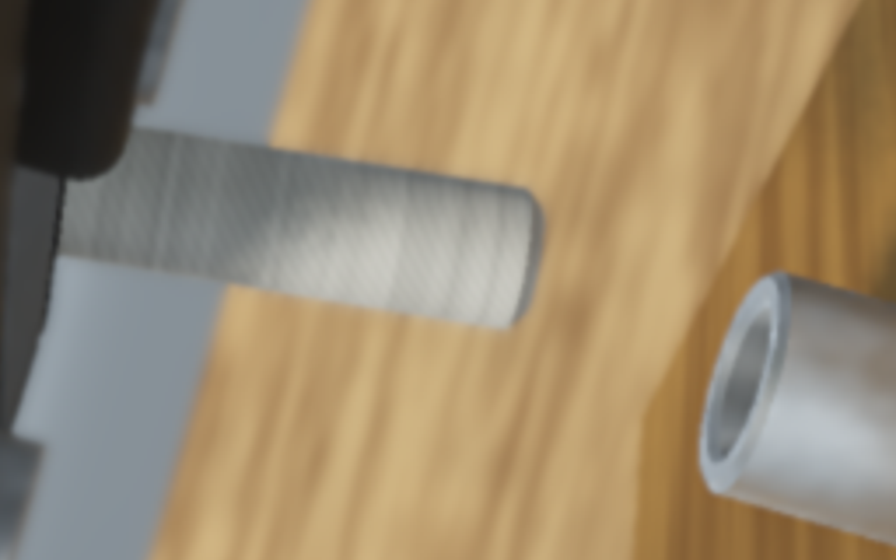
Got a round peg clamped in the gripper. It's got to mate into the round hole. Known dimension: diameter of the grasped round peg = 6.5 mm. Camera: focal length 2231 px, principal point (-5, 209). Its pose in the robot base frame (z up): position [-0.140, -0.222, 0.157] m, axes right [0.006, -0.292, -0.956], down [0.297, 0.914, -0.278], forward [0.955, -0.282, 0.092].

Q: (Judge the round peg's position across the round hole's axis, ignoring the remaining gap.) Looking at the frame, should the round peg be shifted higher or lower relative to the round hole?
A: Lower

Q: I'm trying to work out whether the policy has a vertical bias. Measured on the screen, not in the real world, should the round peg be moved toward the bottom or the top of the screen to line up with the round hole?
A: Bottom

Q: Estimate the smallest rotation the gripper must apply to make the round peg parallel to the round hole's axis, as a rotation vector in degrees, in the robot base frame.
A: [7, -2, 0]

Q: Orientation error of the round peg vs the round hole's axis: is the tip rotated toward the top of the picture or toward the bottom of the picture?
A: Up

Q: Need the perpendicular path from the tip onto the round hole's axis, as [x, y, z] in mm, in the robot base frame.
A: [0.5, 2.5, 0.0]

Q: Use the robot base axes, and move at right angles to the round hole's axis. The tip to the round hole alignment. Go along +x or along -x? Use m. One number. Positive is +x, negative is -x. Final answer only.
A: +0.0005

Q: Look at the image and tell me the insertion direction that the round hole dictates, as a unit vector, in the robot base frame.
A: [0.00, 0.00, -1.00]

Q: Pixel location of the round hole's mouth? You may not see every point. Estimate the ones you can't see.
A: (738, 379)

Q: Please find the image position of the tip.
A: (532, 261)

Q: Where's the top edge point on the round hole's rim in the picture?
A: (760, 304)

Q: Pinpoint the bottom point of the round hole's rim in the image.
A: (715, 454)

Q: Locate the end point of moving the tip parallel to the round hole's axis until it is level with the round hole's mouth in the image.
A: (753, 324)
